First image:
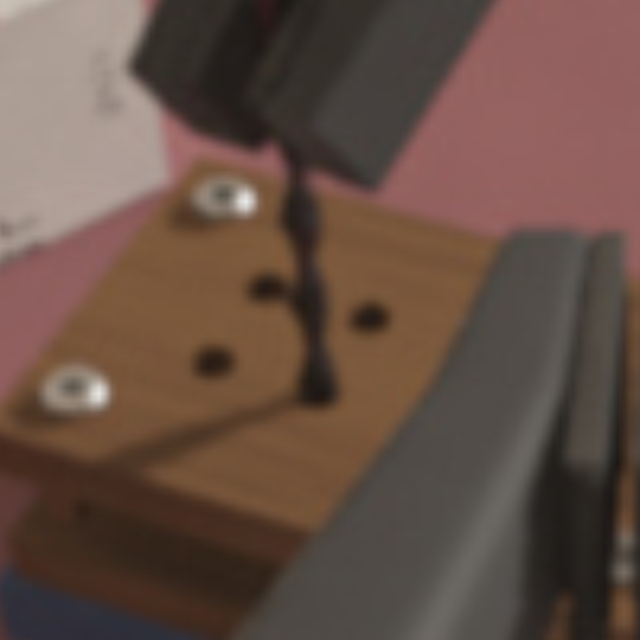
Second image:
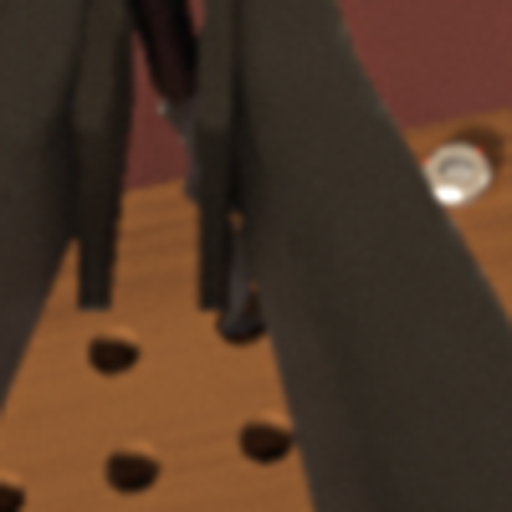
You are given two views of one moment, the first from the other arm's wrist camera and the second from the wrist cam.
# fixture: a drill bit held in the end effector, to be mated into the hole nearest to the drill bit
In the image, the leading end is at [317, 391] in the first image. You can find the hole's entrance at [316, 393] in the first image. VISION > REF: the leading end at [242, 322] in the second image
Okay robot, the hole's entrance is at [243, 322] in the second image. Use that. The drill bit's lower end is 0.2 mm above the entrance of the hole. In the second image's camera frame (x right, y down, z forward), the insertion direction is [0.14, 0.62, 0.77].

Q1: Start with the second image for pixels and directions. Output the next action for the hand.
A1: It's lined up and straight, so slide it straight in.
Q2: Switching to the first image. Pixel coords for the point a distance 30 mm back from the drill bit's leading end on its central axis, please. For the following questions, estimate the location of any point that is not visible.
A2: [287, 108]
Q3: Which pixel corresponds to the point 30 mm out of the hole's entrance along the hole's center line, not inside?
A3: [286, 110]
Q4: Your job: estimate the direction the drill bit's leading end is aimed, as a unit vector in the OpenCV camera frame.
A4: [-0.03, 0.72, 0.69]
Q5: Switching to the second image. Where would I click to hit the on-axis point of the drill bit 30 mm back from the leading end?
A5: [178, 75]
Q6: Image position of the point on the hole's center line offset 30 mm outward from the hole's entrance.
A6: [179, 75]
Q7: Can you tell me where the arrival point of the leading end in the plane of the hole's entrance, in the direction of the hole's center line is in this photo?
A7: [242, 323]
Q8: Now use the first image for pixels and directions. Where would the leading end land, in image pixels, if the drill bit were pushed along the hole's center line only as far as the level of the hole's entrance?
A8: [317, 393]
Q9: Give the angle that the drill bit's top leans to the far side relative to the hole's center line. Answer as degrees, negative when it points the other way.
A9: 0
